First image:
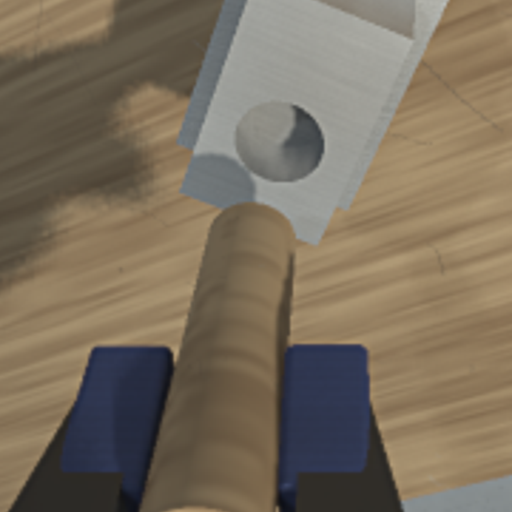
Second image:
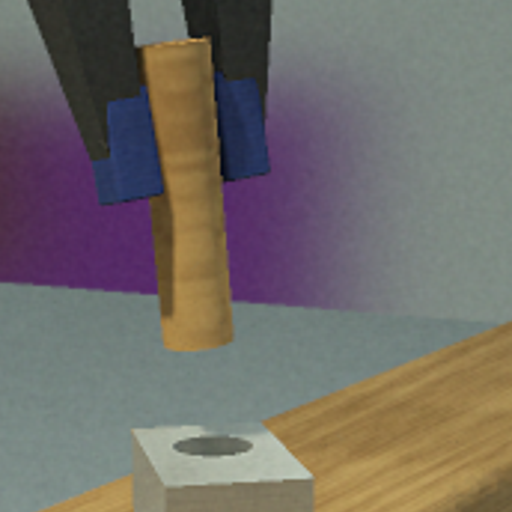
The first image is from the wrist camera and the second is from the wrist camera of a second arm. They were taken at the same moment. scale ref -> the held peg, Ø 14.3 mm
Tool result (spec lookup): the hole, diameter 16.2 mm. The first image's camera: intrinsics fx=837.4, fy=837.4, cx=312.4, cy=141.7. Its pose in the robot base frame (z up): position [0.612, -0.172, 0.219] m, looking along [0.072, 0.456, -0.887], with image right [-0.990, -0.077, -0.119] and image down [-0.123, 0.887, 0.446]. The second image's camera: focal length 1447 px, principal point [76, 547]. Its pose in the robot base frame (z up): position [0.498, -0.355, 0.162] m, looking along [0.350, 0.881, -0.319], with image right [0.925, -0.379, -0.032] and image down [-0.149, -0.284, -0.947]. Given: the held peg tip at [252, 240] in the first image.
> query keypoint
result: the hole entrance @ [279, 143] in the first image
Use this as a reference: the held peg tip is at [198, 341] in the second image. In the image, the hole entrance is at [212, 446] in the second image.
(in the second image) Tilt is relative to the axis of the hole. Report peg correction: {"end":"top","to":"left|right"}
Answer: {"end":"top","to":"right"}
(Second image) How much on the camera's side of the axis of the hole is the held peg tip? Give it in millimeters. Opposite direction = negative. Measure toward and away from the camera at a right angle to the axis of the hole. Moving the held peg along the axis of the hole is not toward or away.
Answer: -7
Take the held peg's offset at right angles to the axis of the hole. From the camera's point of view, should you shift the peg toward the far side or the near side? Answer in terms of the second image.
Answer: The near side
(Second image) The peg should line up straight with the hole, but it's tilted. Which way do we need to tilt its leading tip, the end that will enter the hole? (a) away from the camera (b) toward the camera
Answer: b
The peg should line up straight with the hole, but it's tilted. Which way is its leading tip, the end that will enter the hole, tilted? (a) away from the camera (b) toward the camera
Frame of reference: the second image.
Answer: a
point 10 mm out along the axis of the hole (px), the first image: [269, 169]
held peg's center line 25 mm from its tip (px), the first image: [235, 342]
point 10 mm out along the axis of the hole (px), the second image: [212, 397]
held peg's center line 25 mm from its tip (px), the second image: [187, 217]
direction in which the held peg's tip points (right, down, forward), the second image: [0.12, 0.93, 0.36]
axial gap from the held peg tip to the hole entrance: 20 mm
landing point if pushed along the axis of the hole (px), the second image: [199, 437]
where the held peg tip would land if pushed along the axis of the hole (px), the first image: [272, 180]
